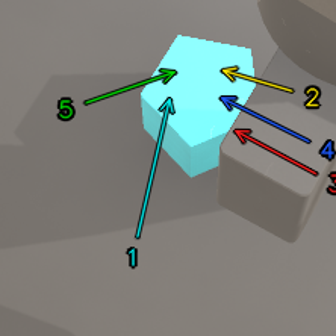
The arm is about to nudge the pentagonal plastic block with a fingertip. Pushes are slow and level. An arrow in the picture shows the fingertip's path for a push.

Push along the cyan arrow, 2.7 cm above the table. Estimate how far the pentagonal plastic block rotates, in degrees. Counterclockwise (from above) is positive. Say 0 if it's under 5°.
-18
